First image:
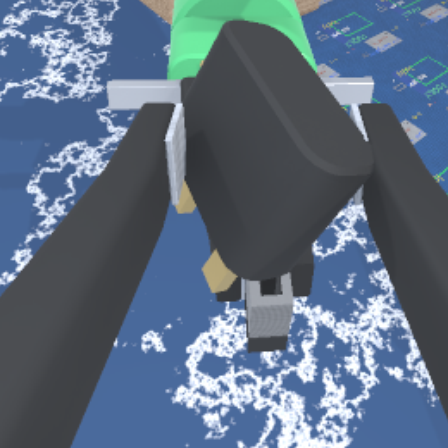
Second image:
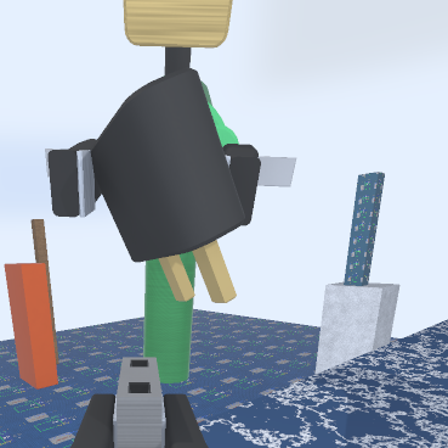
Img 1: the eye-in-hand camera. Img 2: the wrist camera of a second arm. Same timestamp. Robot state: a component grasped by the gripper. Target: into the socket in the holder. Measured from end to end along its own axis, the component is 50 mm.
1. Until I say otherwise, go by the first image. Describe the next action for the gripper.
Tilt the component's tail end 25 deg left and 6 deg closer to the camera, pivoting on its tip. Roll it 23 deg clockwise, as seen from its tail end. Shift the component 18.4 mm right and 11.6 mm farther from the camera. Then guide it straight in.
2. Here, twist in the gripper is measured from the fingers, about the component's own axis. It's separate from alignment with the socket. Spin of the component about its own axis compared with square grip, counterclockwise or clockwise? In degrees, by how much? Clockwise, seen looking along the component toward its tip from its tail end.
30 deg counterclockwise
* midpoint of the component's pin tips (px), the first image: (195, 240)
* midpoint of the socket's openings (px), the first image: (266, 245)
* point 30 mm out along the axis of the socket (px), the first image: (273, 177)
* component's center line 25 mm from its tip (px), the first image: (241, 171)
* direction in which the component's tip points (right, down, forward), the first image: [-0.47, 0.73, 0.49]
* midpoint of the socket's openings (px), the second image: (139, 374)
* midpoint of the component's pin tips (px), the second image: (203, 299)
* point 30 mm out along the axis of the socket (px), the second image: (139, 265)
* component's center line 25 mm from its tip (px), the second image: (170, 217)
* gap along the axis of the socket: 19.9 mm
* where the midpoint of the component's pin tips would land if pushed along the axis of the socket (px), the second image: (200, 363)
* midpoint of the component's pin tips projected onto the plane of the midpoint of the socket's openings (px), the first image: (198, 283)
